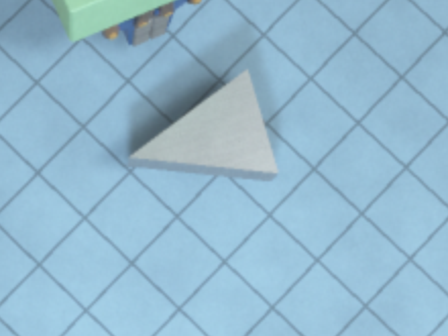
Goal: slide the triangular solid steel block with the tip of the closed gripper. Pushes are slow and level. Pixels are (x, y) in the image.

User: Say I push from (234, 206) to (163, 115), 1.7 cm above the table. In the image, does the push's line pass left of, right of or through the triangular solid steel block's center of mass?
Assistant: Left of it

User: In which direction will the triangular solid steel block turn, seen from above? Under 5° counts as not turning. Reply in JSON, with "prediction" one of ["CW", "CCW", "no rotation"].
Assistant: {"prediction": "CW"}
